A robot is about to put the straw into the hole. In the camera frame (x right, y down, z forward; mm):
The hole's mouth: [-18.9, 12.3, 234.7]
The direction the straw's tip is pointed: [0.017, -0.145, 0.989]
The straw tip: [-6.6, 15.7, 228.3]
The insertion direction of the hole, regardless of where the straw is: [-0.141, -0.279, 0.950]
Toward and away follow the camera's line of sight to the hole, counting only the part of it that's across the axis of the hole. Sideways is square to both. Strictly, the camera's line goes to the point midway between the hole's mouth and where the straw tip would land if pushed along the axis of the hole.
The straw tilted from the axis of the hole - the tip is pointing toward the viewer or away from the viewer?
Away
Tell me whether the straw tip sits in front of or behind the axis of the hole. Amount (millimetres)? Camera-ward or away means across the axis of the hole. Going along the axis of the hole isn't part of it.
4.0 mm behind
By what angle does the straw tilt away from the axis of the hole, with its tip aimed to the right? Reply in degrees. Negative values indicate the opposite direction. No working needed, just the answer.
7.0
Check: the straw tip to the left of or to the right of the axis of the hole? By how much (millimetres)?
10.6 mm right
